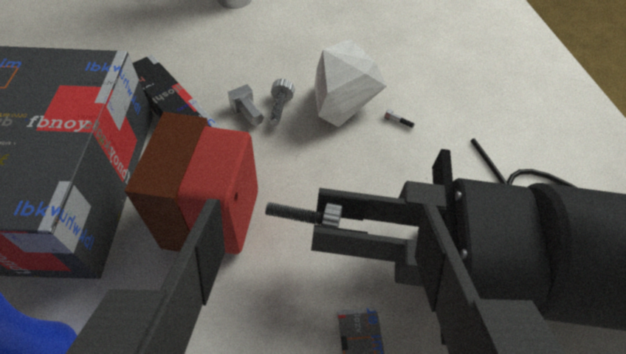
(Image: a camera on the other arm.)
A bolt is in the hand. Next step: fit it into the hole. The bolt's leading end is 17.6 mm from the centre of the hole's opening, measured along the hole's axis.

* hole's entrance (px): (235, 199)
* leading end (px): (267, 208)
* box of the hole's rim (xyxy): [233, 192, 237, 207]
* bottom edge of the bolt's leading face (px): (265, 215)
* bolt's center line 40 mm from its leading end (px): (337, 222)
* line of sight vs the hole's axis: 77 deg
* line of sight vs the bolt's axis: 77 deg
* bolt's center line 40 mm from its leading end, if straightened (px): (338, 219)
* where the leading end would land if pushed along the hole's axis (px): (236, 203)
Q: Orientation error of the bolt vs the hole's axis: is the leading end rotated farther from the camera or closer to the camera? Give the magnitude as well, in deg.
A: farther, 4 deg
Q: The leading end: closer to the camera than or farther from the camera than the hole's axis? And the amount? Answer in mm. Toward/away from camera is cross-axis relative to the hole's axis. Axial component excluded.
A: Unclear from this view: probably between 3 mm closer and 7 mm farther. A closer look or another angle would help.
